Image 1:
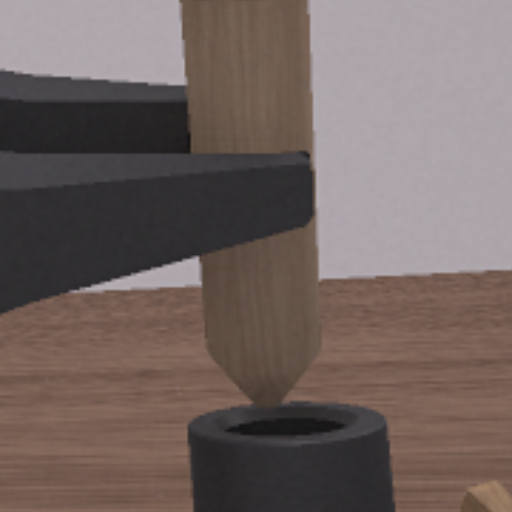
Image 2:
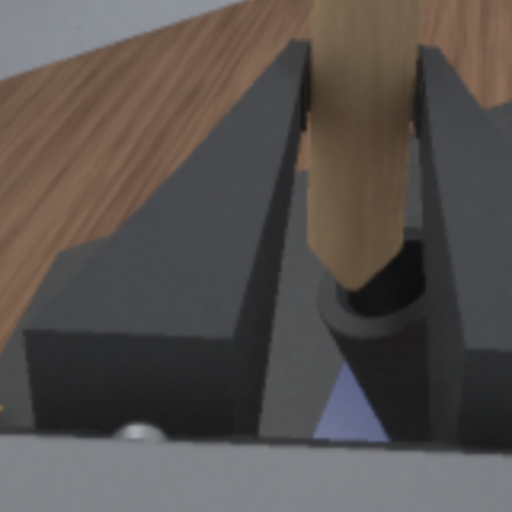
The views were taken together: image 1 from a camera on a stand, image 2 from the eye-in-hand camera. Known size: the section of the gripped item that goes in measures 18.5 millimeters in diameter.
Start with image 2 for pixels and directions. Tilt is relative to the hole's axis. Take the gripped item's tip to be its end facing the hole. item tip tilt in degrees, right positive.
-23
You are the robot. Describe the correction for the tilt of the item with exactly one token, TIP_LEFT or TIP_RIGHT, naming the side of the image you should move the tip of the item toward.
TIP_RIGHT
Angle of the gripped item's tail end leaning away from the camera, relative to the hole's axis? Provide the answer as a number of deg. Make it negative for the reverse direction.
-10
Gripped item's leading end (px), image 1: (266, 399)
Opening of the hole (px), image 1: (285, 420)
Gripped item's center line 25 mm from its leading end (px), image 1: (258, 268)
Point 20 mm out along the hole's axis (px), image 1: (274, 295)
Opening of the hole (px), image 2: (389, 270)
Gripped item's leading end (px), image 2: (352, 280)
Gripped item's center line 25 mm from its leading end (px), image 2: (358, 173)
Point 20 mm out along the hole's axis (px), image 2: (349, 192)
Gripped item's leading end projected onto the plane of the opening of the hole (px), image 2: (356, 288)
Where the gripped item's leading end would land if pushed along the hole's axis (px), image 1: (267, 412)
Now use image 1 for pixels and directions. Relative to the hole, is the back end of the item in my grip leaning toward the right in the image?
Yes
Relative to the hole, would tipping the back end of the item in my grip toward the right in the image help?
No
